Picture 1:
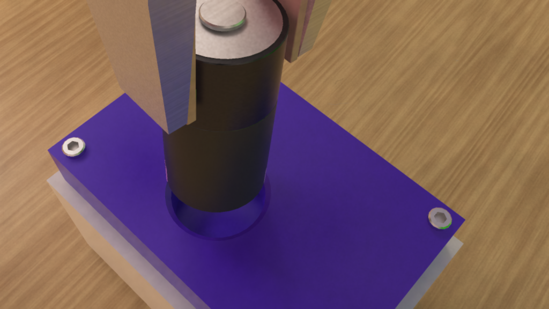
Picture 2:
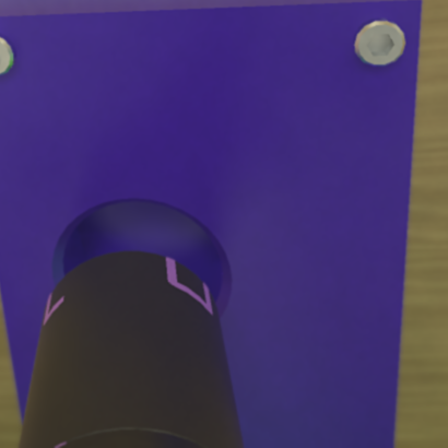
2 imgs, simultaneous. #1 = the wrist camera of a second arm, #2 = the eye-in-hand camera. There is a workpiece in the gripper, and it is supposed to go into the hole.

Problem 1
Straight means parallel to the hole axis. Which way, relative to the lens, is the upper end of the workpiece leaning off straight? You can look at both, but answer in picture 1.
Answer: Away from the lens
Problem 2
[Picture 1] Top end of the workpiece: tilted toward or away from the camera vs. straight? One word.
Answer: away
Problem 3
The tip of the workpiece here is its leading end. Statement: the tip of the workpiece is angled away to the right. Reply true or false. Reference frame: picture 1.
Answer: false
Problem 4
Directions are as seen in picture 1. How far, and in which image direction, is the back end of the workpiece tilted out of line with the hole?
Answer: 4° to the right
